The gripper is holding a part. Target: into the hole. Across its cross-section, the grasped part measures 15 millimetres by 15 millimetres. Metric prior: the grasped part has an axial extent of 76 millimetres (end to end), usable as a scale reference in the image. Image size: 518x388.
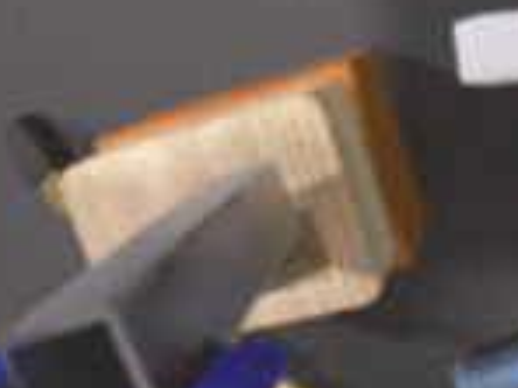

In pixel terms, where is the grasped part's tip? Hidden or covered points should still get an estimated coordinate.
[252, 207]
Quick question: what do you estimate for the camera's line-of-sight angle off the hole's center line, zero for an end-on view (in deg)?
26
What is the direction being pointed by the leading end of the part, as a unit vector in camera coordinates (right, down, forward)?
[-0.02, -0.21, 0.98]
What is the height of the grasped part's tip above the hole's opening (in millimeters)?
7.7
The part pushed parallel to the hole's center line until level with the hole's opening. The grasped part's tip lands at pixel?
[264, 195]
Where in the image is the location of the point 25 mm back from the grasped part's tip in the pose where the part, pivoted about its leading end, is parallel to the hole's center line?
[205, 256]
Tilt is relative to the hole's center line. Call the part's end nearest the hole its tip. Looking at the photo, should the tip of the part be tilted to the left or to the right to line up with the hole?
To the right.
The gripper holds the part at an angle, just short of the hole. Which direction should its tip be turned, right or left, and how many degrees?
Right, 4 degrees
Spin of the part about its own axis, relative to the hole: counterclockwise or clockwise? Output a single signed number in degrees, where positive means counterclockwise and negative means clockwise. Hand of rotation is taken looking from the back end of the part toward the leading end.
2
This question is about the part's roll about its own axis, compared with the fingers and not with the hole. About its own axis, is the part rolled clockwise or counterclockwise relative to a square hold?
counterclockwise
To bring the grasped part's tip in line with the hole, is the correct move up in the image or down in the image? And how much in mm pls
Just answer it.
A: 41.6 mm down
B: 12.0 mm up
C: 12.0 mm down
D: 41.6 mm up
C
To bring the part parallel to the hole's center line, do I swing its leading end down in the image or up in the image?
up
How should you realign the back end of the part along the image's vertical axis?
Tilt it down
